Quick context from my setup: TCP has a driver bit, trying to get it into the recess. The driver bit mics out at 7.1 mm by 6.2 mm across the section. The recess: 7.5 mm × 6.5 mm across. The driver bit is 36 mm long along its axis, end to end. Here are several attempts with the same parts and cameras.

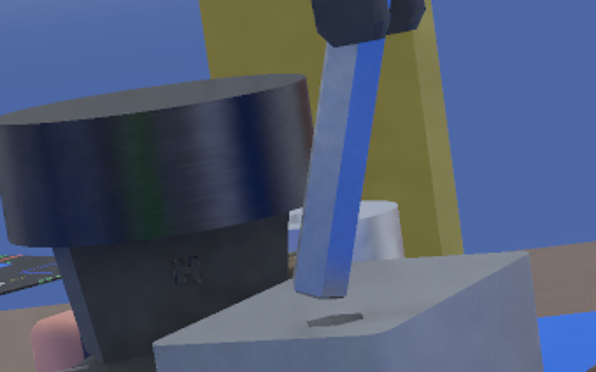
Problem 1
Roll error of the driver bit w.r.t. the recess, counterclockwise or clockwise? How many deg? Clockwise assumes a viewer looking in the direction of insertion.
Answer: 1° clockwise
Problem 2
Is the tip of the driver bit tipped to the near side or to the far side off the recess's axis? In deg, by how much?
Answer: 8° to the far side
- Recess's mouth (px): (335, 320)

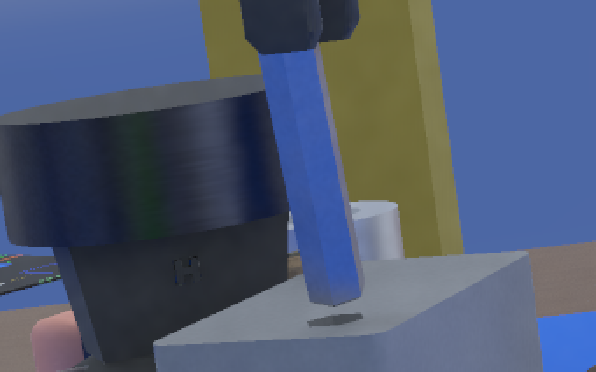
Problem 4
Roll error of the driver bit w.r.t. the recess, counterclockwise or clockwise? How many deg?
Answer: 14° clockwise
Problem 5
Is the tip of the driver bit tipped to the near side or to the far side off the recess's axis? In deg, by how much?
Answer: 16° to the far side
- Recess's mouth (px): (335, 320)

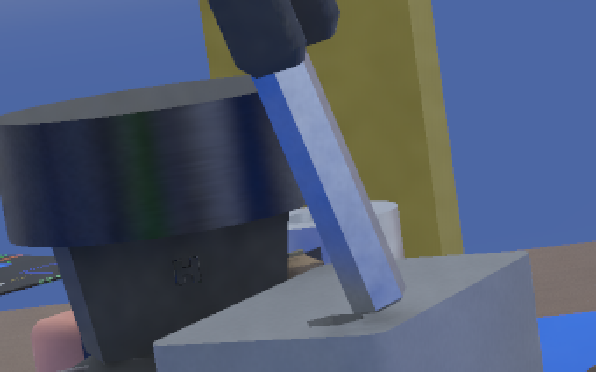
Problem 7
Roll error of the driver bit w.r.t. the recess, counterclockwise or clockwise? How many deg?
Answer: 15° clockwise
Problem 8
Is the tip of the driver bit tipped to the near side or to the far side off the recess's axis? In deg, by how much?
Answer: 7° to the far side
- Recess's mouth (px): (335, 320)

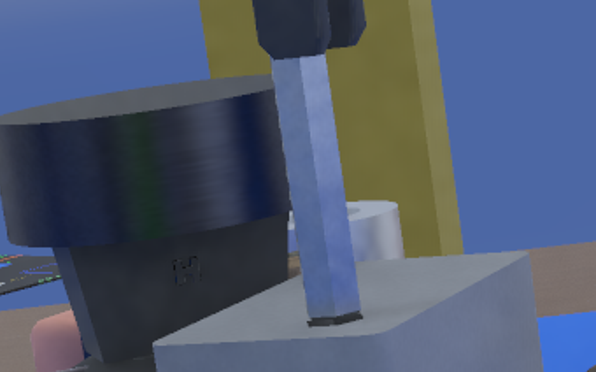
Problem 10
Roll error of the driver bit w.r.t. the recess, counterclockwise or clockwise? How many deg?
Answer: 0°
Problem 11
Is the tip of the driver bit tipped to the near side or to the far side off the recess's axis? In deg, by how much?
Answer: 0°
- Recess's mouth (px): (335, 320)

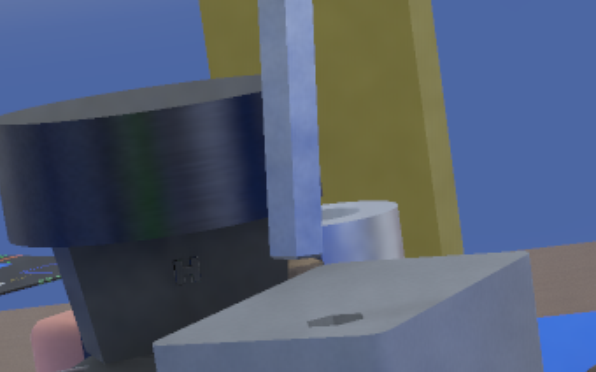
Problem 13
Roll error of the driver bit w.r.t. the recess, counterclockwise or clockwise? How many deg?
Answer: 4° clockwise
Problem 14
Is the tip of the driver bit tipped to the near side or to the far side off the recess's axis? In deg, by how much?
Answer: 1° to the near side
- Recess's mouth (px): (335, 320)

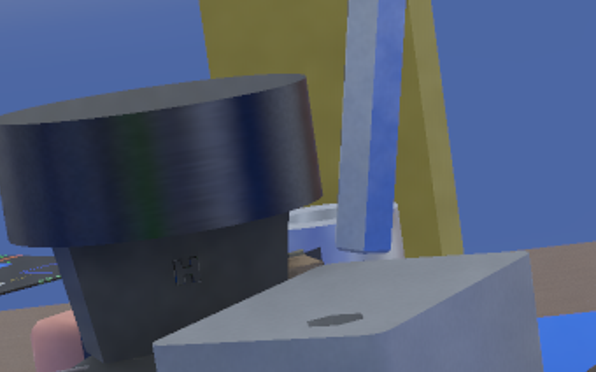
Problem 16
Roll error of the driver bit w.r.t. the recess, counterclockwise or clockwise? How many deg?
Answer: 3° clockwise
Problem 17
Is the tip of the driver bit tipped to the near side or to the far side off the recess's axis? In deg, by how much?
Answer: 1° to the far side
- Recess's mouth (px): (335, 320)

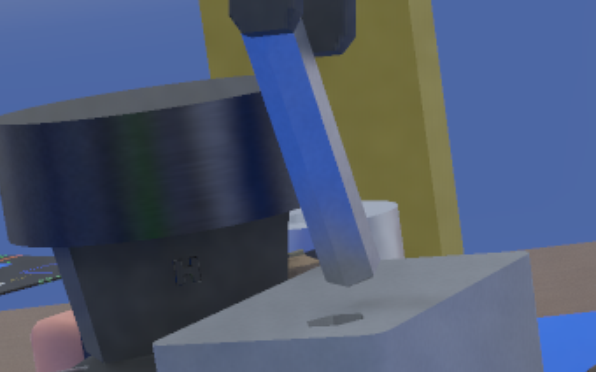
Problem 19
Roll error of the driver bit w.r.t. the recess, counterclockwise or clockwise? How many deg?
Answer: 23° clockwise
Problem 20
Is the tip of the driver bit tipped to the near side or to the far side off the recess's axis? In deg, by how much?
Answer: 19° to the far side
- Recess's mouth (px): (335, 320)

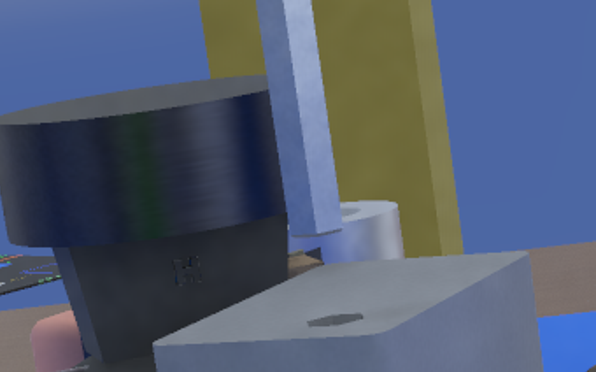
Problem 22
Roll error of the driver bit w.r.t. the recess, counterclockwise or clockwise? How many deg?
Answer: 4° clockwise
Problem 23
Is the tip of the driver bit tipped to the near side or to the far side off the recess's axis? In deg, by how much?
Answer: 0°
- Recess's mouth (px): (335, 320)
